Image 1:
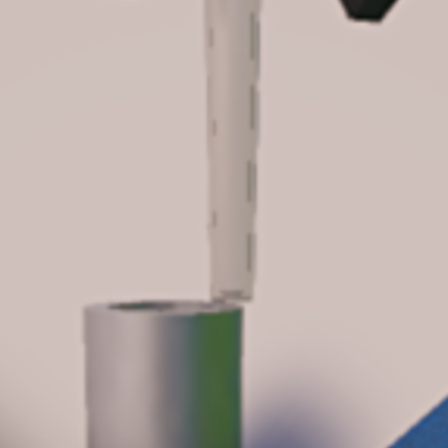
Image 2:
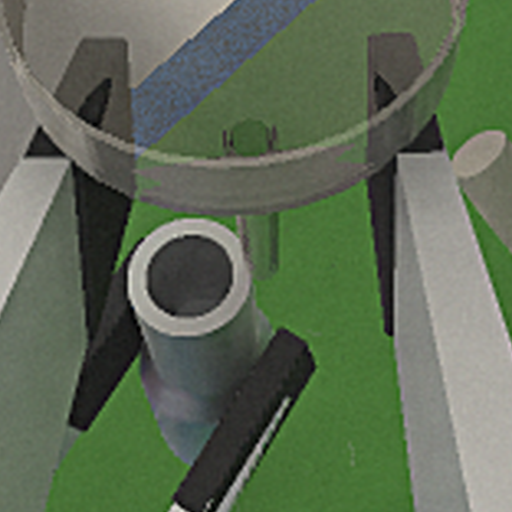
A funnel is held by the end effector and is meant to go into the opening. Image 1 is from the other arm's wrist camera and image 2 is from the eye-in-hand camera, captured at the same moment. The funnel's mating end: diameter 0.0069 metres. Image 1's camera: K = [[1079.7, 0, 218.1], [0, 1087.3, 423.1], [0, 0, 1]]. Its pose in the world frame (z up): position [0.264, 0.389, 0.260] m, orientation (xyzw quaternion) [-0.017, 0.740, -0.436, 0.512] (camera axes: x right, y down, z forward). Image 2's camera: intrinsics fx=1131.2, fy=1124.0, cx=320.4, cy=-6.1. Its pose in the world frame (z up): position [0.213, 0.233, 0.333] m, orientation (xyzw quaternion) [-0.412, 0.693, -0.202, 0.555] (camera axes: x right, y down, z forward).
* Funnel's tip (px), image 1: [232, 299]
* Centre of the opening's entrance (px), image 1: [163, 306]
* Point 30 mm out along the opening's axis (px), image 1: [160, 36]
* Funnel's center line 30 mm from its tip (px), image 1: [232, 45]
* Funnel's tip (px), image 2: [261, 262]
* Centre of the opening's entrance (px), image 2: [189, 275]
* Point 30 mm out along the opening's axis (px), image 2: [169, 189]
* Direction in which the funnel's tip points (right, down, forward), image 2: [-0.01, 0.58, 0.81]
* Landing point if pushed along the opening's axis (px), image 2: [261, 263]
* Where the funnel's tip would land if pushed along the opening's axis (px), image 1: [232, 300]

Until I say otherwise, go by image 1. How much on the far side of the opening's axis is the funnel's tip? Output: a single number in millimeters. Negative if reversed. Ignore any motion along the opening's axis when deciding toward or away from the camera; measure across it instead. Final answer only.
7.4

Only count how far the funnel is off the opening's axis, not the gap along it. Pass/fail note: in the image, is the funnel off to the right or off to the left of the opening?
Off to the right

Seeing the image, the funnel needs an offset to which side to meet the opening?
The left

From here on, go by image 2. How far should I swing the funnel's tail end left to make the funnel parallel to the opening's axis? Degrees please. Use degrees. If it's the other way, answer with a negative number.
0

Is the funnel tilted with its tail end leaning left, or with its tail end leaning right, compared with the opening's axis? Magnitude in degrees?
0°
